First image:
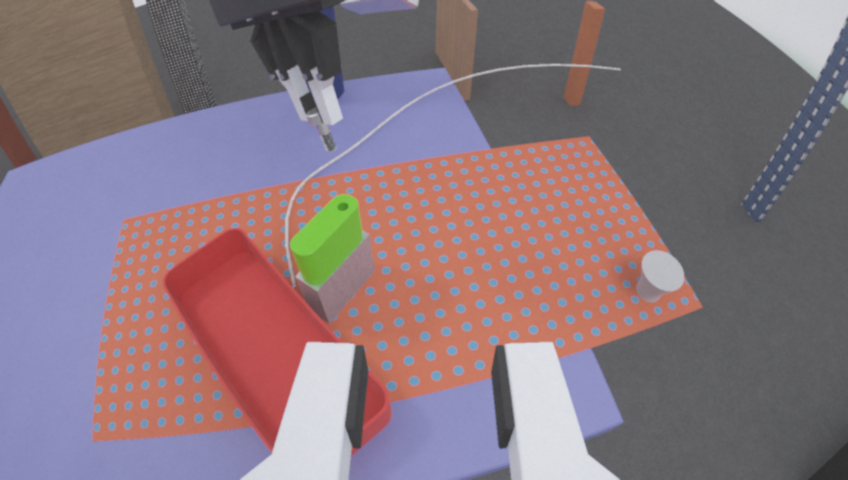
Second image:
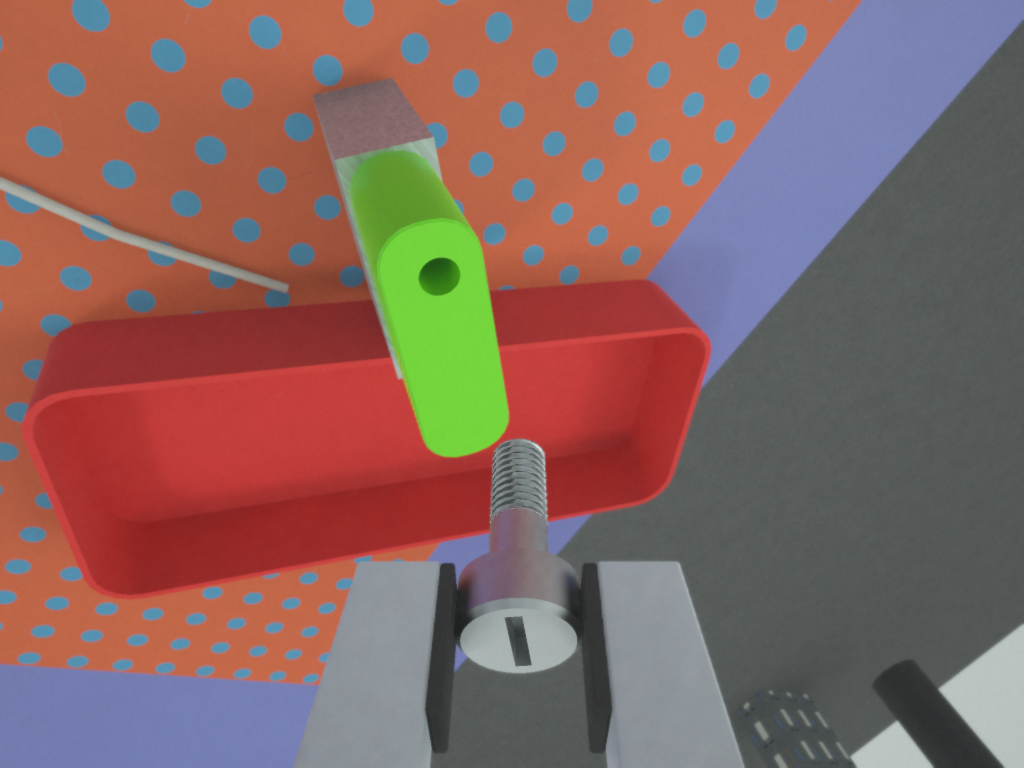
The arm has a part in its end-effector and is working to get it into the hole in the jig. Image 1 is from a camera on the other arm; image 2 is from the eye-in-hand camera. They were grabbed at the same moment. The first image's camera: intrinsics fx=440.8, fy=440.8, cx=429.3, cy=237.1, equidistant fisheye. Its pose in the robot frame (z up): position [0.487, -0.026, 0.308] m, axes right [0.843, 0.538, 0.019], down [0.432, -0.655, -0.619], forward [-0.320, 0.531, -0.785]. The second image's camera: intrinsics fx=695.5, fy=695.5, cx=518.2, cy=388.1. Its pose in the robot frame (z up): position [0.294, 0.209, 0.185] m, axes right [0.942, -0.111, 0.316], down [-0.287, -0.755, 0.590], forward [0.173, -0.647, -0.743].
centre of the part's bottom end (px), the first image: [331, 149]
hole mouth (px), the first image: [342, 206]
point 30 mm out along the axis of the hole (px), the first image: [337, 179]
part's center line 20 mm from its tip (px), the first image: [321, 124]
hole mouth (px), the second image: [439, 276]
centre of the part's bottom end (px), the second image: [518, 456]
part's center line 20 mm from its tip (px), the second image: [518, 565]
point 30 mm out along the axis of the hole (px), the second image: [478, 355]
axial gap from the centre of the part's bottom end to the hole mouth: 57.4 mm
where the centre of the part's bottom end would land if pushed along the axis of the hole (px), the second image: [433, 276]
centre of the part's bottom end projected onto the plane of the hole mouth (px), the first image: [341, 205]

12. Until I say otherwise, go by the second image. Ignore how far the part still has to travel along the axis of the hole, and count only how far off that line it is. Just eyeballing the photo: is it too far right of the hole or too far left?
It's too far left.

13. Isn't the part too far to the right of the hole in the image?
No

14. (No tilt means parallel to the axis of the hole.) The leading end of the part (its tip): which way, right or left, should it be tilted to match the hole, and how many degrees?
Left, 18°
